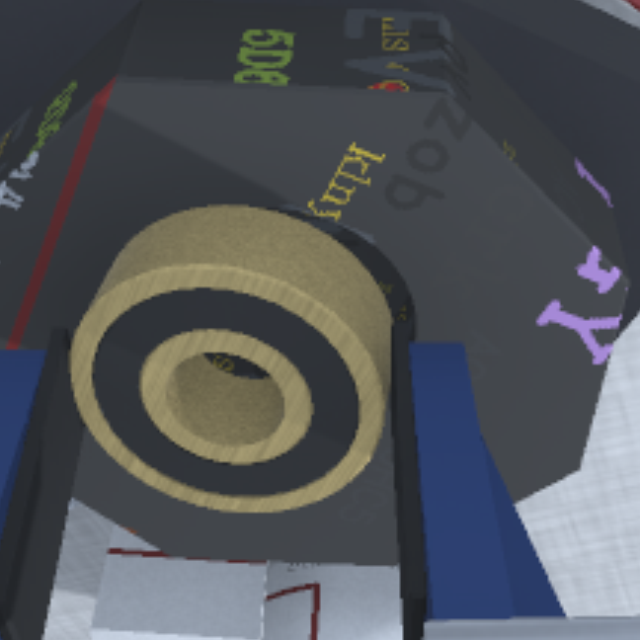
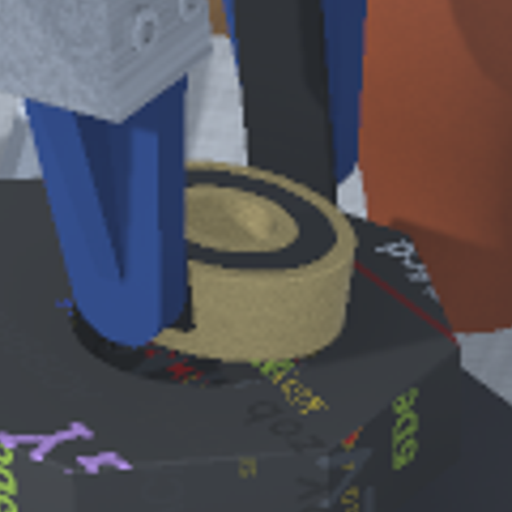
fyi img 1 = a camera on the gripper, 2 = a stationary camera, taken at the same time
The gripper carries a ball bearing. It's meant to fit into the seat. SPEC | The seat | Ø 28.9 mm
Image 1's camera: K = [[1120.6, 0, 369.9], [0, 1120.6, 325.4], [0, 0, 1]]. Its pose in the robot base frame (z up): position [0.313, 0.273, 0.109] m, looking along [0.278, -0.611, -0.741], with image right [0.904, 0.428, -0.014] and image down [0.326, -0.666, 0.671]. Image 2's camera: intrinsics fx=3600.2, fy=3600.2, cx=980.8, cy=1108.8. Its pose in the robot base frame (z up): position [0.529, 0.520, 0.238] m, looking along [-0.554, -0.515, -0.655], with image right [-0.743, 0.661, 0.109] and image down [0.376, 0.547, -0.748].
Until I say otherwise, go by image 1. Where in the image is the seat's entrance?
(269, 326)
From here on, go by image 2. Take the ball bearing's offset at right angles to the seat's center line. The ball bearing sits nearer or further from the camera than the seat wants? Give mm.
Further, 1.0 mm.
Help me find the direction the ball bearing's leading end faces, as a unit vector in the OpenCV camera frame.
[-0.24, 0.76, 0.60]
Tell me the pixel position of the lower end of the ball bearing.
(217, 297)
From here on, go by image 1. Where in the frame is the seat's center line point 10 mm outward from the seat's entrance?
(260, 400)
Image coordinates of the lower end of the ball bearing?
(247, 334)
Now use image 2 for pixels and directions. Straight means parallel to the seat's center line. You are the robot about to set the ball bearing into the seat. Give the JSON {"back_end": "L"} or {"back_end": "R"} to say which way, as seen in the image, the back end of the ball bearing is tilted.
{"back_end": "R"}
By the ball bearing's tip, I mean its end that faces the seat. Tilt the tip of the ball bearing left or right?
Right
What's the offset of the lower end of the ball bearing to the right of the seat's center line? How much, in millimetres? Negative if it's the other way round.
1.8
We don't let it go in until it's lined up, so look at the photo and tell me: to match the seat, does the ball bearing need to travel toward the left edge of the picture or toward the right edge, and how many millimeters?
Toward the left edge, 1.8 mm
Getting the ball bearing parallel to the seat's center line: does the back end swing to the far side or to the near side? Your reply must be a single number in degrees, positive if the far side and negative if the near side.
-2
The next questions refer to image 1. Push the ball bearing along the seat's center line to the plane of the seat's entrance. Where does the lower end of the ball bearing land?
(249, 319)
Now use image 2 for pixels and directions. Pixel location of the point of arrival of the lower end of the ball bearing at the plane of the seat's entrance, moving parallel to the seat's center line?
(218, 315)
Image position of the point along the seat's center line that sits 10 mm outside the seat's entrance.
(199, 239)
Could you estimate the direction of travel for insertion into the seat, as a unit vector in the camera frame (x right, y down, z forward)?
[-0.11, 0.75, 0.65]
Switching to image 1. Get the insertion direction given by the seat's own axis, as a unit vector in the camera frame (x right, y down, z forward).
[0.01, -0.67, 0.74]
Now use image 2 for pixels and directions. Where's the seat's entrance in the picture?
(202, 319)
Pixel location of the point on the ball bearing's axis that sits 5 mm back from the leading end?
(222, 258)
